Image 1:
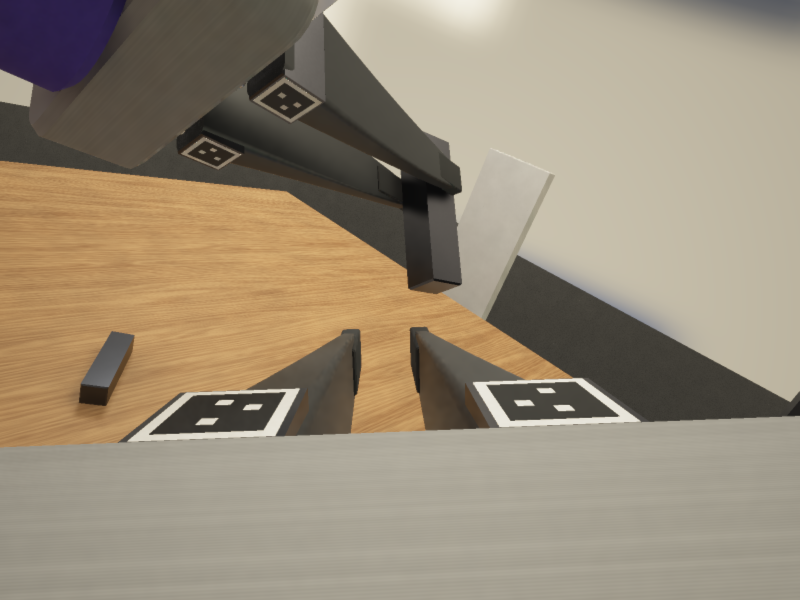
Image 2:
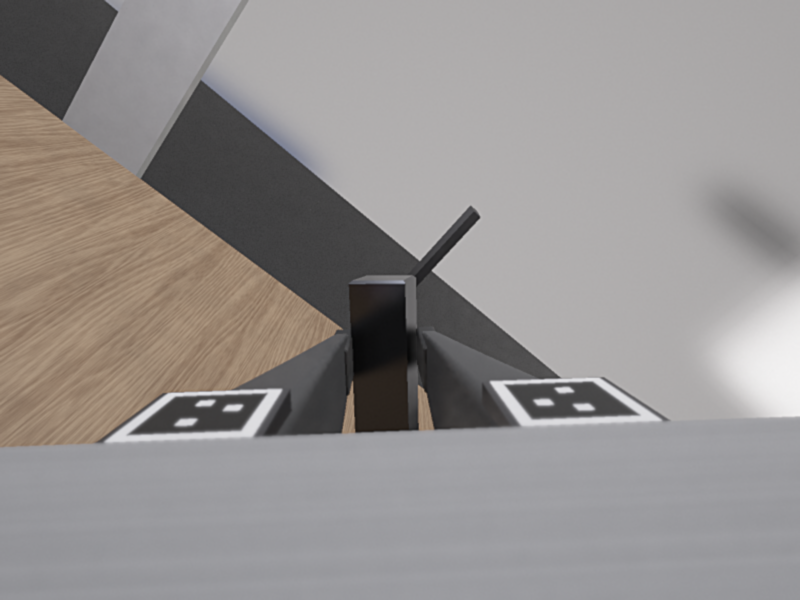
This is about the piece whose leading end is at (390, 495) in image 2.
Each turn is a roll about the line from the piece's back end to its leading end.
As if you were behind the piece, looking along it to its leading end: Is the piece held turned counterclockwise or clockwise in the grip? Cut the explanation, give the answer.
Clockwise
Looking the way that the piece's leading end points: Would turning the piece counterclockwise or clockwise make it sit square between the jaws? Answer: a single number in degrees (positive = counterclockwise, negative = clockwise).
14.1
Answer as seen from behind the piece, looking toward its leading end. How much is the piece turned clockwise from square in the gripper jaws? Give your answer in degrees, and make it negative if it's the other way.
14.1
